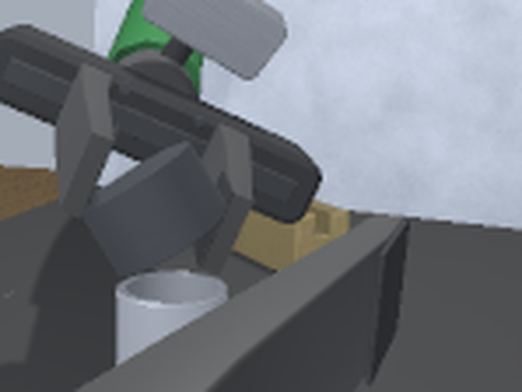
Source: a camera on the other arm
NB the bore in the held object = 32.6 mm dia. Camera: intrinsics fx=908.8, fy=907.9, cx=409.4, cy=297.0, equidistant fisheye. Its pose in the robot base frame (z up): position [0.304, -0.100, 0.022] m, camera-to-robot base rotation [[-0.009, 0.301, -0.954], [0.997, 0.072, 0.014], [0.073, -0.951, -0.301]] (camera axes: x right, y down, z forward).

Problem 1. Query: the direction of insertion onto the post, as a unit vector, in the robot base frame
[0.00, 0.00, -1.00]
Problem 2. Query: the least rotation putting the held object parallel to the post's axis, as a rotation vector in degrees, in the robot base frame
[-31, -7, 0]
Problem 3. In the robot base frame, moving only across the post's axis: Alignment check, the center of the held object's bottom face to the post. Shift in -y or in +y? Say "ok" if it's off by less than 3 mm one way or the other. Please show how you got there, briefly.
Move right ≈ -0.3 mm, along [-0.26, 0.97, 0.00]
Move away from the camera ≈ -5.3 mm, along [-0.97, -0.26, 0.00]
y: -0.3 × 0.97 + -5.3 × -0.26 = 1.1 mm
Final answer: ok
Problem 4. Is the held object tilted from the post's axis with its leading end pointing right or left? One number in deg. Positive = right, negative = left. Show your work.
Leading end at [173, 240]
20 mm back along its center line: [137, 181]
If it were straight, that would be at [174, 171]
The difference has a component of 36.9 px left
At about 3.54 px/mm, that's 36.9 / 3.54 = 10.4 mm
Its top leans asin(10.4 / 20) = 31° that way, so its leading end points right
Final answer: +31
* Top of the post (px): [172, 286]
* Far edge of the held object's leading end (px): [173, 226]
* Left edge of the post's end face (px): [118, 287]
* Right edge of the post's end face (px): [225, 286]
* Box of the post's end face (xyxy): [118, 271, 225, 303]
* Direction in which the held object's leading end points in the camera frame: [0.44, 0.81, 0.38]
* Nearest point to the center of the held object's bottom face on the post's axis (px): [172, 245]
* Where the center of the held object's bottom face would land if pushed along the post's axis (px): [173, 281]
